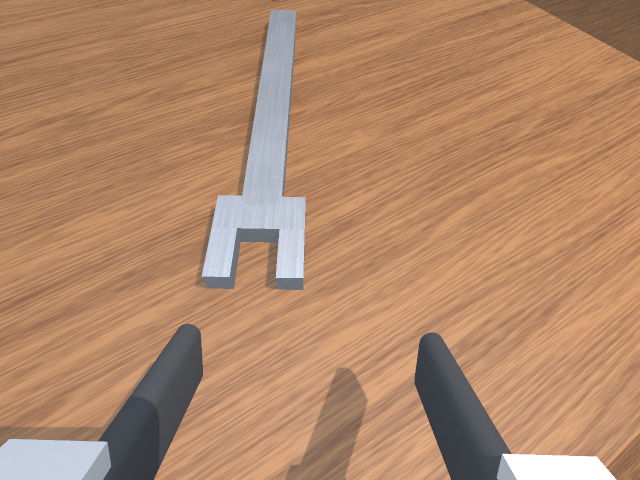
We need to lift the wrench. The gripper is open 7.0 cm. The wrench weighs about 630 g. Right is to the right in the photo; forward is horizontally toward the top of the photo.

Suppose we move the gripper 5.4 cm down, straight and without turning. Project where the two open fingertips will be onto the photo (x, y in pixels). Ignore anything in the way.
(230, 389) and (386, 394)

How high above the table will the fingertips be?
-0.9 cm

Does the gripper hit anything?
Yes.

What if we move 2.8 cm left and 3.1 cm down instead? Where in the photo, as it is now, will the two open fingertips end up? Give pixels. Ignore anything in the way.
(150, 376) and (327, 382)

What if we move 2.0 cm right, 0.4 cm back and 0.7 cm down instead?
(264, 372) and (470, 379)

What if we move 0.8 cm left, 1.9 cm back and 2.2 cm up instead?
(134, 404) and (418, 413)

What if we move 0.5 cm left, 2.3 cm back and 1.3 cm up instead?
(155, 429) and (423, 437)

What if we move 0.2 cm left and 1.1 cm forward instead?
(201, 321) and (405, 328)

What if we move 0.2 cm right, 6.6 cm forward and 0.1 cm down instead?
(235, 197) and (398, 204)
